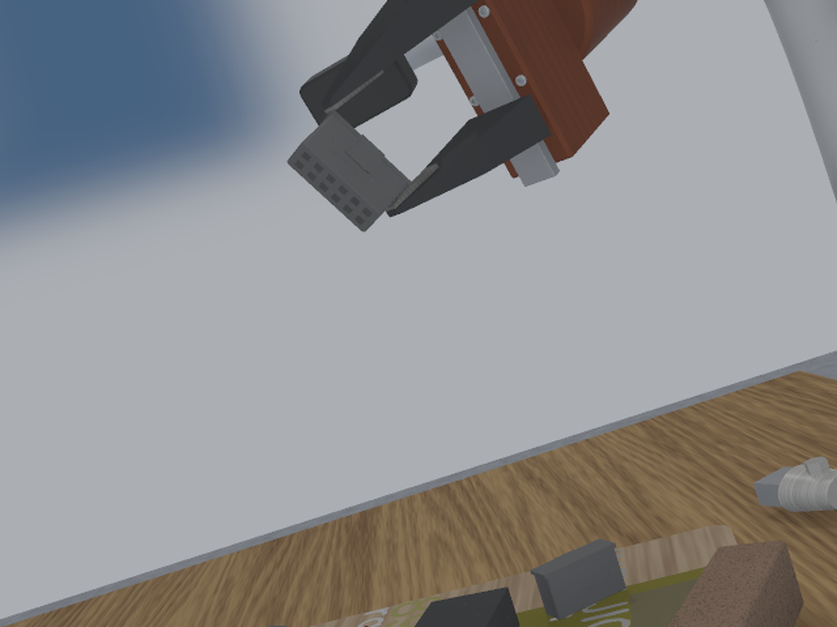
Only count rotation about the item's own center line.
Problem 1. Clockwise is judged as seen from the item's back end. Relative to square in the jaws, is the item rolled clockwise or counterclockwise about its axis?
clockwise

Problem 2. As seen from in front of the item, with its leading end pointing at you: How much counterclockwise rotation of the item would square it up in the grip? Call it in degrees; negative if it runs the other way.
-18

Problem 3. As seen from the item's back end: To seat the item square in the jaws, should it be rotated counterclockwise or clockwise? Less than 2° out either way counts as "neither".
counterclockwise

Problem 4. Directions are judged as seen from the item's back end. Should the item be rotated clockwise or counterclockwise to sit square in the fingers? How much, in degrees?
counterclockwise, 18°
